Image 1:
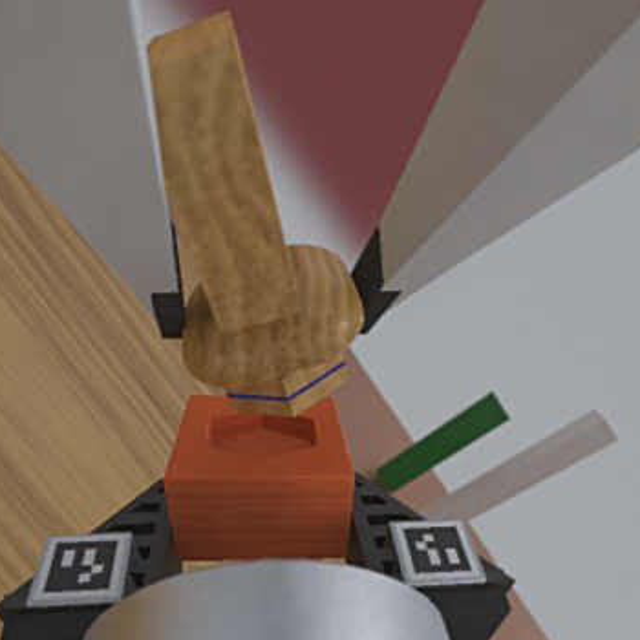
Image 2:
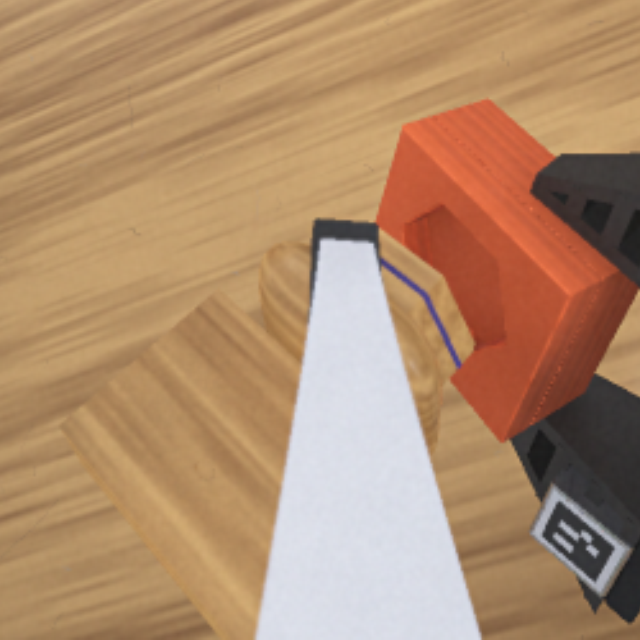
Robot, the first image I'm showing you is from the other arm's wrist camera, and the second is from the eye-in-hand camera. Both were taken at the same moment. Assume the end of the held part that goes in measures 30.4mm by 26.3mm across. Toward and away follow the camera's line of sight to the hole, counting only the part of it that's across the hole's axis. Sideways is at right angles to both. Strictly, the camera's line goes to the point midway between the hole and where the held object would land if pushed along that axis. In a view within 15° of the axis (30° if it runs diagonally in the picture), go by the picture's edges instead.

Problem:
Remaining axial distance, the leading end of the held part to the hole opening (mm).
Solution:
13.7 mm

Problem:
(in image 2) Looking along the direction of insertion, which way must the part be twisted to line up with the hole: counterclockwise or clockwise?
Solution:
clockwise

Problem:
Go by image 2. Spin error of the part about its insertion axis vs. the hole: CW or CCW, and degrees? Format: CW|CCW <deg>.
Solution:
CCW 2

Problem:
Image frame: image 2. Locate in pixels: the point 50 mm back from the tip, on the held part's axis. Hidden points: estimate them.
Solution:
(187, 513)

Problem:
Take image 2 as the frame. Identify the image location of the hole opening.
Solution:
(449, 281)

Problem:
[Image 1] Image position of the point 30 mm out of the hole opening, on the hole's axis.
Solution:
(257, 299)

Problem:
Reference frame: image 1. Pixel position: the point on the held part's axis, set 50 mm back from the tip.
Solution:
(203, 97)

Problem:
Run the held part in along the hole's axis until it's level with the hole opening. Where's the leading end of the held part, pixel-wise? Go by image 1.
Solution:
(287, 434)

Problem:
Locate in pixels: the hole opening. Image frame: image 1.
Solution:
(261, 430)

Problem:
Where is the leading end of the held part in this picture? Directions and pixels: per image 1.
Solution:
(288, 379)

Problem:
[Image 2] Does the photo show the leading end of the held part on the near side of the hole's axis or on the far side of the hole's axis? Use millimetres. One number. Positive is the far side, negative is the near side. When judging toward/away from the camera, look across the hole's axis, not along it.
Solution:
-6.8

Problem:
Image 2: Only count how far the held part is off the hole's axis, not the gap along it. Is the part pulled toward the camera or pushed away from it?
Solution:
pulled

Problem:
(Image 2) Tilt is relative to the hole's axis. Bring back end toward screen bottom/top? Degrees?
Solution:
Toward screen top, 19°

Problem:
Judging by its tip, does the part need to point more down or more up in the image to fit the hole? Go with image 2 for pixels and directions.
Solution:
down

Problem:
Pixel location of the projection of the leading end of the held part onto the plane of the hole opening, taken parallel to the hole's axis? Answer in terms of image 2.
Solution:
(466, 265)

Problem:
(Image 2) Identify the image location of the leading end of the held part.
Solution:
(408, 291)

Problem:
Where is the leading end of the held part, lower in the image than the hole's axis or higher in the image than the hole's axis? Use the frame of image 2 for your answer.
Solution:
higher

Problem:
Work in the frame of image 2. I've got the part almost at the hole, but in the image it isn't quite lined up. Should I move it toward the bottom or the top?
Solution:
bottom

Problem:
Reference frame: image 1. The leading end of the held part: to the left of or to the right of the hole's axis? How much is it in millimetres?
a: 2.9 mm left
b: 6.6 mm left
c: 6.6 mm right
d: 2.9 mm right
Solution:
c

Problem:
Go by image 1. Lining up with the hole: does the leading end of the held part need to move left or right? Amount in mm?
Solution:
left, 6.6 mm
